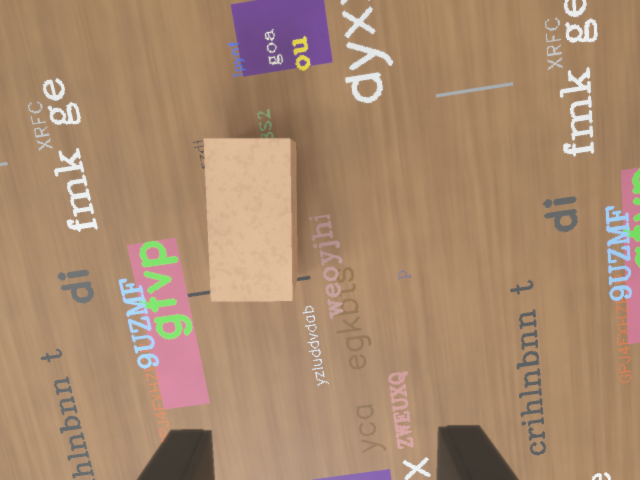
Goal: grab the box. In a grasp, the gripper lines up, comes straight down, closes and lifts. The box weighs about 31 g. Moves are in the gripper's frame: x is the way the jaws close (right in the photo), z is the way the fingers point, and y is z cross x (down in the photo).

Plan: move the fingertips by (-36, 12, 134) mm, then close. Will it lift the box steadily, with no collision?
No.

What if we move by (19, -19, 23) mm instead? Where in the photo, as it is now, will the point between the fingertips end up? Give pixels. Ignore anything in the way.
(399, 338)

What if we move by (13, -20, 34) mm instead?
(369, 321)
